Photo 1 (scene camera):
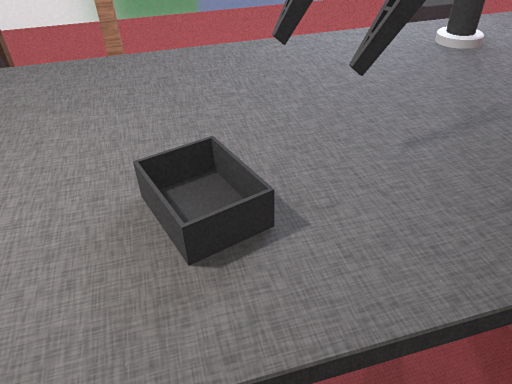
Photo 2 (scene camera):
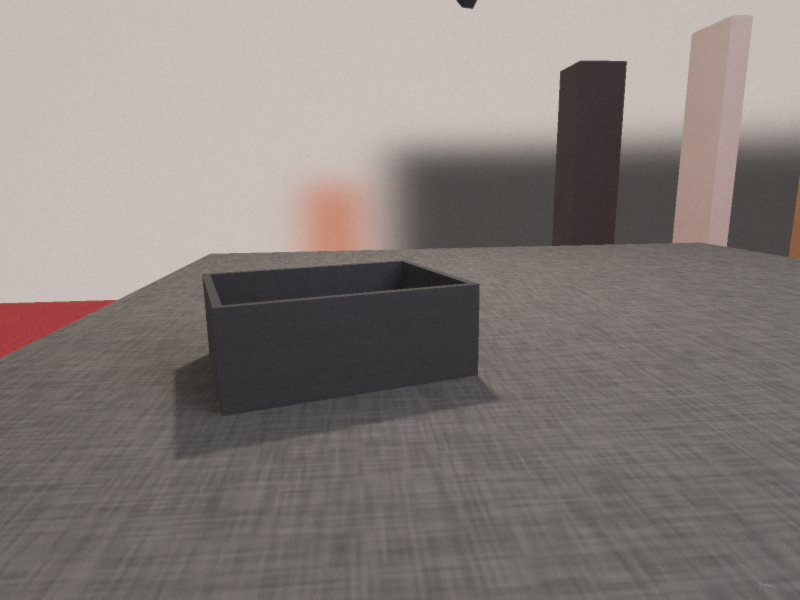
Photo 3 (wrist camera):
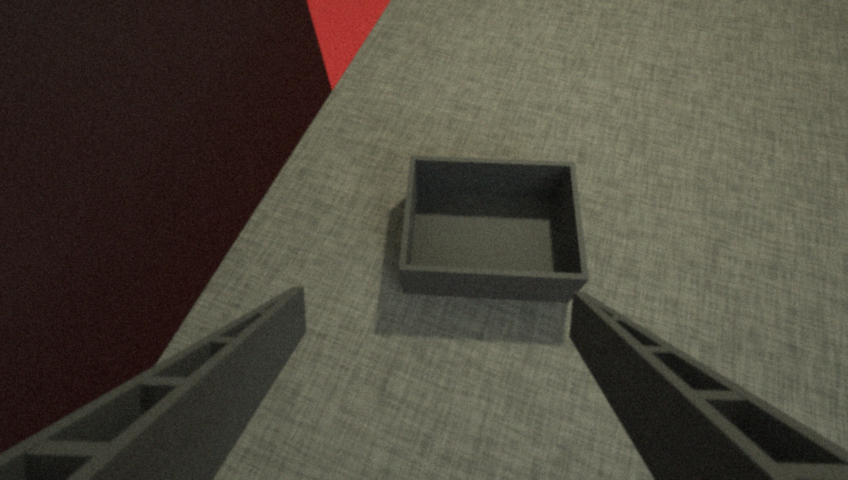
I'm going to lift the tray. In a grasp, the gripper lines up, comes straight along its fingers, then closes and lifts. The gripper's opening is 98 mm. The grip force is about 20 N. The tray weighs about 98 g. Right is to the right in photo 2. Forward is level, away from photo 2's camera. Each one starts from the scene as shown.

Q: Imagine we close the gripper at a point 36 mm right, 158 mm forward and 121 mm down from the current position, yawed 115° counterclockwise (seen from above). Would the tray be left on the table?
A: Yes

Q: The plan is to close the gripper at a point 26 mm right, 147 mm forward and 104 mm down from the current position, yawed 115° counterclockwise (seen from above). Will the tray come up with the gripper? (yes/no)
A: no

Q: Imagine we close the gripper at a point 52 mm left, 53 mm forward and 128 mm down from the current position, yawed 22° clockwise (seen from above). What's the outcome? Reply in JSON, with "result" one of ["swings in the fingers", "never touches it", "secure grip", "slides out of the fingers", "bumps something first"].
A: {"result": "slides out of the fingers"}

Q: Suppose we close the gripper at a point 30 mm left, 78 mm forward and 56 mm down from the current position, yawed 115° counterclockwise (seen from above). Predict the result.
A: The fingers miss it, and close on air.

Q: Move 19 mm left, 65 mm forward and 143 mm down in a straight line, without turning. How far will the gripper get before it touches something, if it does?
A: About 125 mm

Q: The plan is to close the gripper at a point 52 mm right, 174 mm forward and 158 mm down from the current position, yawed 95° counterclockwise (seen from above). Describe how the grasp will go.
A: A finger hits the table on the way in.
